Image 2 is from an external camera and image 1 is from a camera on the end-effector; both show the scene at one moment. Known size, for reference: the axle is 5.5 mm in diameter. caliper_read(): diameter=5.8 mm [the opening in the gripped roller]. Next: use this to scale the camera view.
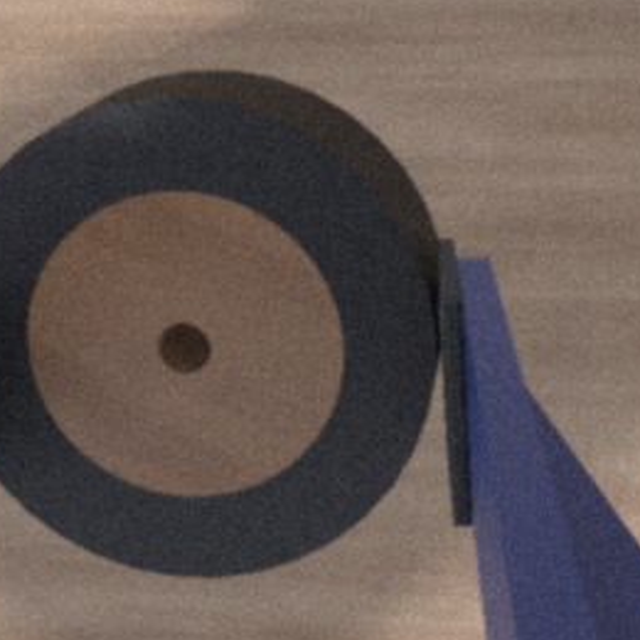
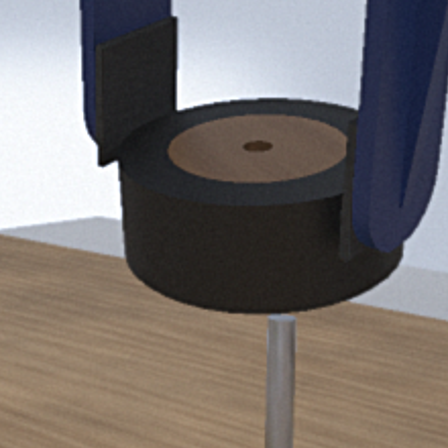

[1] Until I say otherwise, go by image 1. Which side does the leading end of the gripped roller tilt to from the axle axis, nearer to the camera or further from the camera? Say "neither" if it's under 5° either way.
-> Further
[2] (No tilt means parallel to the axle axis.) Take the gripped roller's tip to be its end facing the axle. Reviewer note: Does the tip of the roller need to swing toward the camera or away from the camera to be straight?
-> The tip needs to swing 7° toward the camera.
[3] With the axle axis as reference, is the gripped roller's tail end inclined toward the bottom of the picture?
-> Yes
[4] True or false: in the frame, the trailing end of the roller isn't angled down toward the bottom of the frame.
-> False
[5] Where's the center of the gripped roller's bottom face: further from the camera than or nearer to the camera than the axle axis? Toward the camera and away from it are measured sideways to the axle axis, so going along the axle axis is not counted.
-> Further
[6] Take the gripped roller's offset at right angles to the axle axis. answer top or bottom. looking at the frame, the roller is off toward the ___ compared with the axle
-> top
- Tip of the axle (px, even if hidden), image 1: (312, 322)
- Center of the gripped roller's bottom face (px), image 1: (223, 293)
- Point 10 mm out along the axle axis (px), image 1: (290, 324)
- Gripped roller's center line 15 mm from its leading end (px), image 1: (198, 329)
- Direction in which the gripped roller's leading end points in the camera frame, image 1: [0.08, -0.29, 0.96]
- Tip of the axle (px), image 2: (282, 317)
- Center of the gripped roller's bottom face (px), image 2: (262, 248)
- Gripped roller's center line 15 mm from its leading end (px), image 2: (259, 179)
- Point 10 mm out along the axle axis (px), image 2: (283, 266)
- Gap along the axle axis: 12.0 mm
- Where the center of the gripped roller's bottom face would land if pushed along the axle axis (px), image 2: (260, 308)
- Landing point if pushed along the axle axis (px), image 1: (254, 293)
